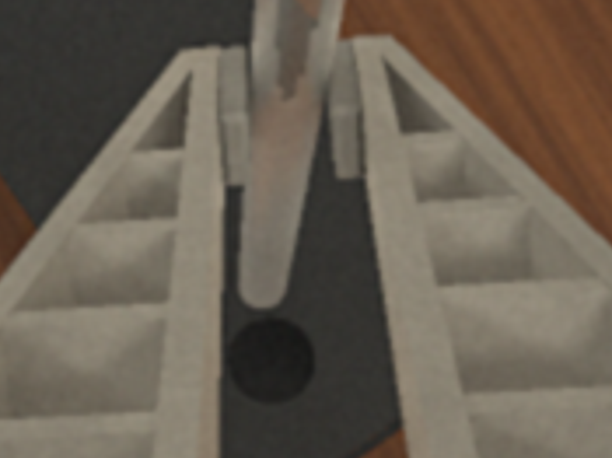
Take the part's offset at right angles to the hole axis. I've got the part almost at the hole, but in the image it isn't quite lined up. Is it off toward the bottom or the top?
top

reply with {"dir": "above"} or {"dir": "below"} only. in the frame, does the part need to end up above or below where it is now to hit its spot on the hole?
{"dir": "below"}

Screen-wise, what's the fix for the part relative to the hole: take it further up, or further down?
Take it further down on the screen.

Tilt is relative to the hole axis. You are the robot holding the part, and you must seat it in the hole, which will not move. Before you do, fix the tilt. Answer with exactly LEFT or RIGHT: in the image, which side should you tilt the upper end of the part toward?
LEFT

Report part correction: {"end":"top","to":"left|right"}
{"end":"top","to":"left"}

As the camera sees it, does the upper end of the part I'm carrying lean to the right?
Yes

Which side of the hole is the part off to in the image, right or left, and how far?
Left, 0.9 mm

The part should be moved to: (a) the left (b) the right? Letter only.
b

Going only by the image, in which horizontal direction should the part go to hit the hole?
Rightward
